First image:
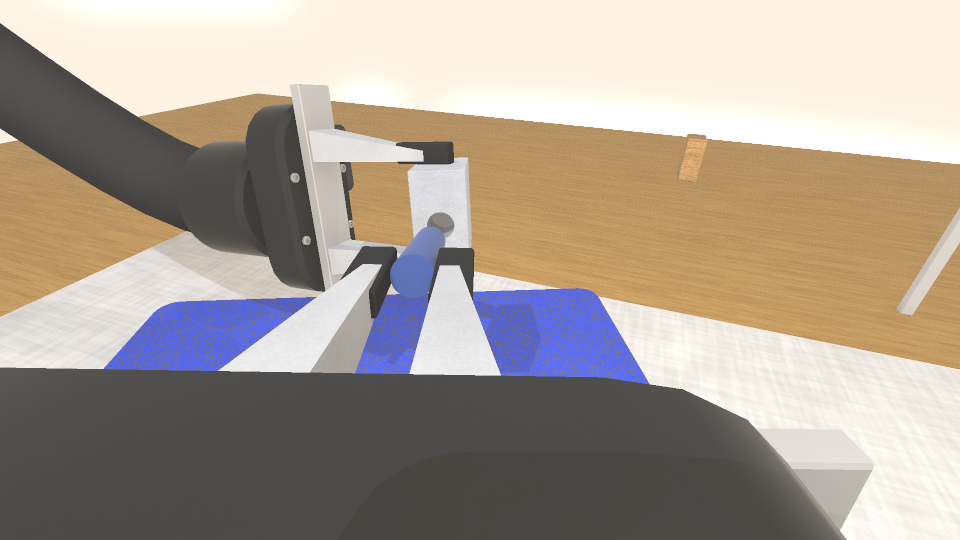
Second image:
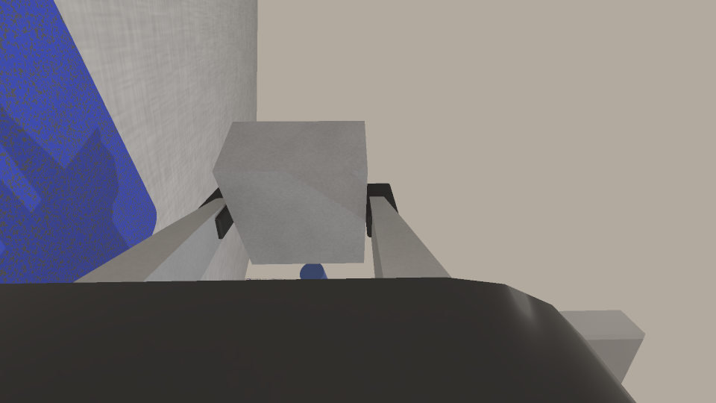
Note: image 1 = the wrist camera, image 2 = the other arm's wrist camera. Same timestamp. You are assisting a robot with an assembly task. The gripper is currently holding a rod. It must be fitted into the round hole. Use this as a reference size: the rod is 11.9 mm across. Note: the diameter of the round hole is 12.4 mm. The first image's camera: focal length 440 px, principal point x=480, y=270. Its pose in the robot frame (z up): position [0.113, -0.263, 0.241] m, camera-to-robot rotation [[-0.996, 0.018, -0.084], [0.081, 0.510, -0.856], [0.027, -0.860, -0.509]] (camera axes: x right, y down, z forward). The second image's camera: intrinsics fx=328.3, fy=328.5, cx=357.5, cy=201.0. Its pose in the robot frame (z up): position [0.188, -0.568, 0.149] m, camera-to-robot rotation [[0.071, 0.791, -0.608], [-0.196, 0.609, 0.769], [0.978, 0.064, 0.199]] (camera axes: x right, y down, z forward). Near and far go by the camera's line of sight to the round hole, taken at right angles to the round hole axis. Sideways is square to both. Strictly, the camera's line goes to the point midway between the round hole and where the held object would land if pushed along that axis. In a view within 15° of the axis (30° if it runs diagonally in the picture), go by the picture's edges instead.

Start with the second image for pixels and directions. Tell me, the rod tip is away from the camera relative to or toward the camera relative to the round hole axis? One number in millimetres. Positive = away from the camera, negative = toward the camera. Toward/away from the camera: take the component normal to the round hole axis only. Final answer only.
-1.9
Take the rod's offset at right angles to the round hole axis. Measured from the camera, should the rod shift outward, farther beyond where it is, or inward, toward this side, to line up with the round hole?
Outward
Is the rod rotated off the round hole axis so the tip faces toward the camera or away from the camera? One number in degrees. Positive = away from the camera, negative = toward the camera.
0
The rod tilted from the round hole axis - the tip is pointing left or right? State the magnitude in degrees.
left, 8°
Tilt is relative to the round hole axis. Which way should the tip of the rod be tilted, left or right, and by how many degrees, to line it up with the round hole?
Right, 8 degrees
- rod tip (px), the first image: x=430, y=241
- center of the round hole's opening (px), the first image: x=440, y=225
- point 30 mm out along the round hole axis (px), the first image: x=434, y=244
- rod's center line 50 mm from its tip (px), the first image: x=417, y=267
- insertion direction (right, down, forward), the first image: [0.00, -0.34, 0.94]
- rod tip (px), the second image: x=311, y=272
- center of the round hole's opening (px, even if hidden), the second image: x=305, y=238
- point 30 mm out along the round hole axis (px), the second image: x=312, y=274
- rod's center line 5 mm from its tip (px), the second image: x=314, y=277
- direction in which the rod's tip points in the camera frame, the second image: [-0.12, -0.64, -0.76]
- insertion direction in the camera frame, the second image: [0.01, -0.67, -0.74]
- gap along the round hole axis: 25.3 mm
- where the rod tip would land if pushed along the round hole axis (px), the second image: x=306, y=241
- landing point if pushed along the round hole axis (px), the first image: x=436, y=225
